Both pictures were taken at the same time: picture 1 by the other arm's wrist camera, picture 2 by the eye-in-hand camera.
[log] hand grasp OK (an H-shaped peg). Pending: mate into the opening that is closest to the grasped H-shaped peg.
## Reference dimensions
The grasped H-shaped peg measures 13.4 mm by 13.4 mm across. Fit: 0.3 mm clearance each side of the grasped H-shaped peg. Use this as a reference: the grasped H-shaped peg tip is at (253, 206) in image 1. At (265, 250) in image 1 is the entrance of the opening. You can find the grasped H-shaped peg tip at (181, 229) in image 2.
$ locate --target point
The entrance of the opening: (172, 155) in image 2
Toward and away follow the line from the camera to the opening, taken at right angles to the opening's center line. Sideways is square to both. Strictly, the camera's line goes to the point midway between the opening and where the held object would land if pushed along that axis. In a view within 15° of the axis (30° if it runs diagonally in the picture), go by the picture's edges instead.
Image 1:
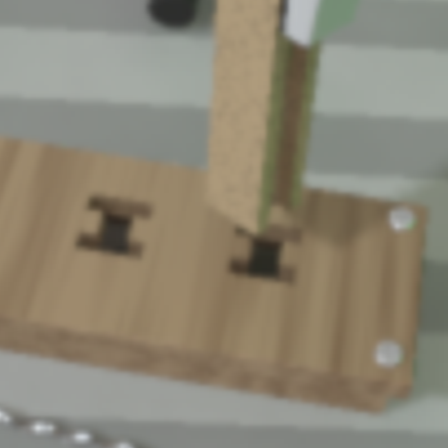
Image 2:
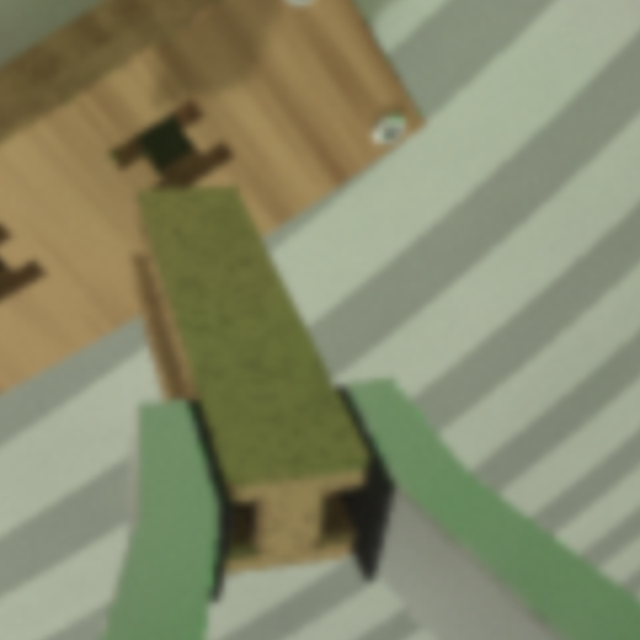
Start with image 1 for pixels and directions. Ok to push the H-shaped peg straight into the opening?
Not yet. Swing the H-shaped peg's tail end 13 deg toward the viewer, pivoting on its tip. Turn it 34 deg anticlockwise, as seen from its tail end. Shift the H-shaped peg 0.35 cm to the right and 0.07 cm toward the viewer. Then push it straight in.
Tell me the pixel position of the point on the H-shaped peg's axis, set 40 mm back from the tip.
(269, 34)
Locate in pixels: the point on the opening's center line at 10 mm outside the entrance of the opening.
(268, 223)
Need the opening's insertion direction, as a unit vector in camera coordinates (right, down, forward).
[-0.06, 0.56, 0.83]
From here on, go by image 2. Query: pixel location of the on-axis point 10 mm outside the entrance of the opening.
(195, 196)
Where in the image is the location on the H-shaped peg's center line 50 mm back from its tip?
(268, 462)
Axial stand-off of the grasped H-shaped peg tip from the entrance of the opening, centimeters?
1.45 cm
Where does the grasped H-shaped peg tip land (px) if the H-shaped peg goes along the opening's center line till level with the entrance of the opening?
(150, 167)
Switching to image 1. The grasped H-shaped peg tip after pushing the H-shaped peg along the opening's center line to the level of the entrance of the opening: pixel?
(249, 246)
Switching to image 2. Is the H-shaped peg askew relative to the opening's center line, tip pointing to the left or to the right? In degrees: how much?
right, 3 deg
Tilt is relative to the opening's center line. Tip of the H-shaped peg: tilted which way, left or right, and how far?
3° to the right
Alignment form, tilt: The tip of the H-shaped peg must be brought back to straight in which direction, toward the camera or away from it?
The tip must be brought back 13° toward the camera.
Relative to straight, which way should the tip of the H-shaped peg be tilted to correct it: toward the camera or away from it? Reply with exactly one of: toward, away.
toward
